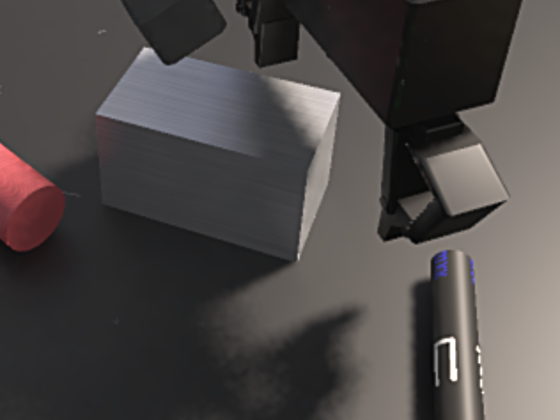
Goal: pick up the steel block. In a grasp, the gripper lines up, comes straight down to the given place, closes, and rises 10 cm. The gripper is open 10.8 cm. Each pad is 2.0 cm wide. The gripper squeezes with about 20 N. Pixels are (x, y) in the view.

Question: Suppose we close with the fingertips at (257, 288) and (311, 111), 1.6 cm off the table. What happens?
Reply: It swings in the fingers, since they grip too far from its center of mass.
